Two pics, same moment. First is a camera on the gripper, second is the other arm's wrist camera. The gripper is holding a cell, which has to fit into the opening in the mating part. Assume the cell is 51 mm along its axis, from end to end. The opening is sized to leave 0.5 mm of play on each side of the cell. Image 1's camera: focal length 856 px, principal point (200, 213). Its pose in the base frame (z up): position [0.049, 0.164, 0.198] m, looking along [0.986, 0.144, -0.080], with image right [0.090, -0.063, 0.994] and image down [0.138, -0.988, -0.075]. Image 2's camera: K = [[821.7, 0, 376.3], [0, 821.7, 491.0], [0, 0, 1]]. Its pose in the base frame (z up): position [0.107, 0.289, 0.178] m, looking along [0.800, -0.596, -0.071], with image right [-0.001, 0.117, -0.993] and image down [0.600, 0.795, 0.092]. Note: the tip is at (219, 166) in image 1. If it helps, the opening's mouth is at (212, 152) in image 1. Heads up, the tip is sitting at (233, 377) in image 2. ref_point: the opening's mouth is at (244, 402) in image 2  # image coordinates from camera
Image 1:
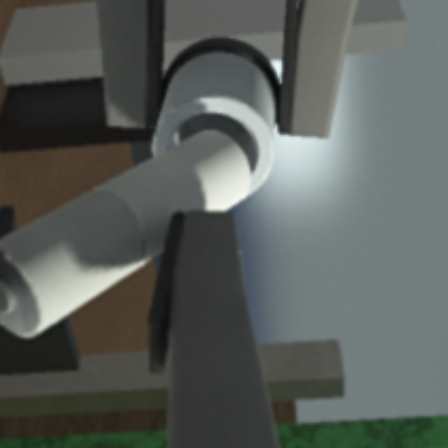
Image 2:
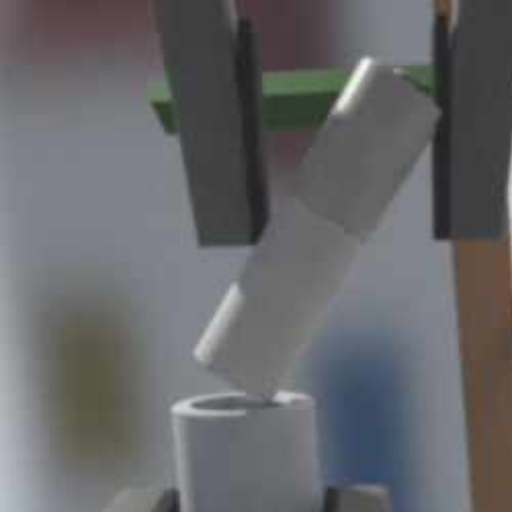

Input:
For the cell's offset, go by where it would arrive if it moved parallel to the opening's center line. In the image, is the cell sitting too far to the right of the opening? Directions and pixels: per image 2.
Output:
No

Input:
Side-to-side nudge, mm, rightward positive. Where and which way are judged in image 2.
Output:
1 mm

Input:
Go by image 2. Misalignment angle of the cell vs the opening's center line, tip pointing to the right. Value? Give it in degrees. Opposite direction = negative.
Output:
-33.2

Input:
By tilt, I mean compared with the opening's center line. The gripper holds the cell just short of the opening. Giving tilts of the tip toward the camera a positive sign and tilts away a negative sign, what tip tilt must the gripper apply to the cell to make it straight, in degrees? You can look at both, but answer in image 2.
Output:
+6.7°

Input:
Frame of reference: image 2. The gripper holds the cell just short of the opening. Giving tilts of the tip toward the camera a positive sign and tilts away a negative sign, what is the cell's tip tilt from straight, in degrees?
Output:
-6.7°

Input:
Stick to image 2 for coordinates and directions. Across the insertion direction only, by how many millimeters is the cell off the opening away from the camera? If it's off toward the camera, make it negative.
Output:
+1 mm

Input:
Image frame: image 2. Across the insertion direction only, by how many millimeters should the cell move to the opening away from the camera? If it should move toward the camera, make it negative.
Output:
-1 mm
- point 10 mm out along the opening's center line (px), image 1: (208, 177)
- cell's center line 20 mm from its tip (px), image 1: (146, 210)
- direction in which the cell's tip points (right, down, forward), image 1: [0.62, -0.40, 0.68]
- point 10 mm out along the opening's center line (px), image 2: (239, 338)
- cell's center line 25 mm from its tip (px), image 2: (315, 238)
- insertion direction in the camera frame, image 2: [0.02, 0.96, 0.26]
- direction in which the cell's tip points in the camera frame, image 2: [-0.54, 0.81, 0.23]
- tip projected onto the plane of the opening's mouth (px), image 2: (235, 401)
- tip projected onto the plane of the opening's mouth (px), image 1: (220, 157)

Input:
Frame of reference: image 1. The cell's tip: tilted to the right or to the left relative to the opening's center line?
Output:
right

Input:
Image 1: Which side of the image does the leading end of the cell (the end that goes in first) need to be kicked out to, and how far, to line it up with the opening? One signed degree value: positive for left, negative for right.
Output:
33.5°

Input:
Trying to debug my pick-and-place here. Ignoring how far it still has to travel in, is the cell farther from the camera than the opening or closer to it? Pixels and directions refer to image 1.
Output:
Farther

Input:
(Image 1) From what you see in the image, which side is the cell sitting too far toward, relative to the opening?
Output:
The right

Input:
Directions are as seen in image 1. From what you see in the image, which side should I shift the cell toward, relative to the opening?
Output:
The left
